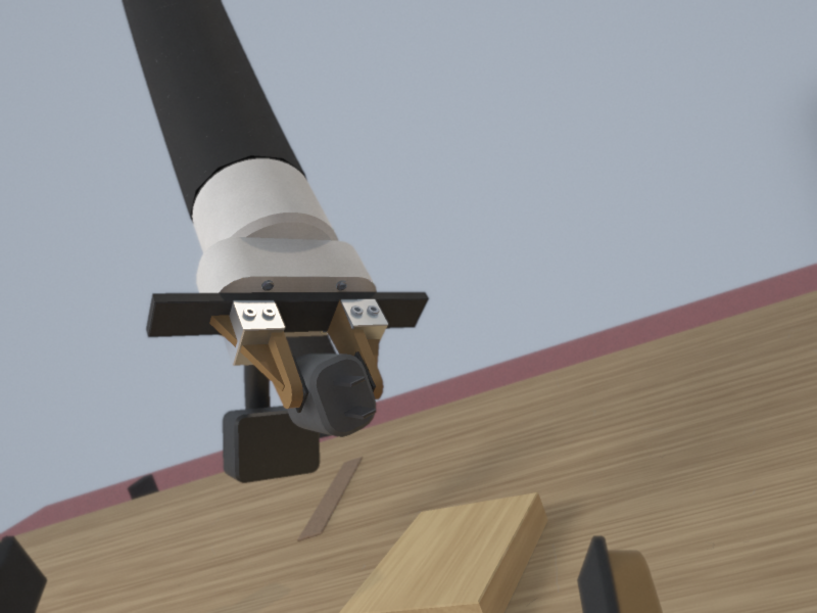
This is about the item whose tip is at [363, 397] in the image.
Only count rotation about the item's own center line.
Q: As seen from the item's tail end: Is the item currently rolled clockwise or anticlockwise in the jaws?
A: Clockwise
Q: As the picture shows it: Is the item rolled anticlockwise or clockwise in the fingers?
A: Anticlockwise
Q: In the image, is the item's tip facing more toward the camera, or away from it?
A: Toward
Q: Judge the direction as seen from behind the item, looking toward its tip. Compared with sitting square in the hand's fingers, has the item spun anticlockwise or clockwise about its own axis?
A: Clockwise
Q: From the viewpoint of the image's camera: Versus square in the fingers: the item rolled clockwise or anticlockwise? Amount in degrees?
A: 19° anticlockwise
